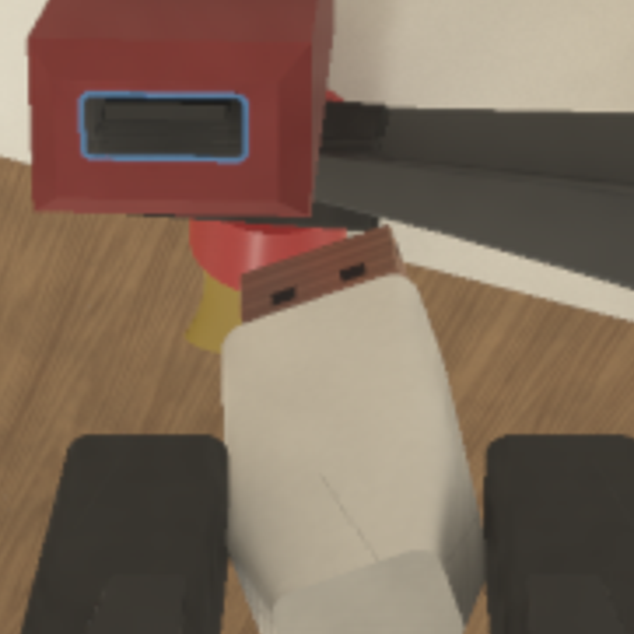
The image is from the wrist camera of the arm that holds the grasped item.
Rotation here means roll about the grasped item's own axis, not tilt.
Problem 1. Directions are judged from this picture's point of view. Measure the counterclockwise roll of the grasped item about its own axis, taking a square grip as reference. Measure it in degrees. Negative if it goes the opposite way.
18

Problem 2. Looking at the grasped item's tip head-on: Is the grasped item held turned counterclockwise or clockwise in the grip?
Clockwise

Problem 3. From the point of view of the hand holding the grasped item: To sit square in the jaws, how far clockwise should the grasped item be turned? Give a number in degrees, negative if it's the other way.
18

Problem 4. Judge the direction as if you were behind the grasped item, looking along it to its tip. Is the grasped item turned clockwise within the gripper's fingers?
No
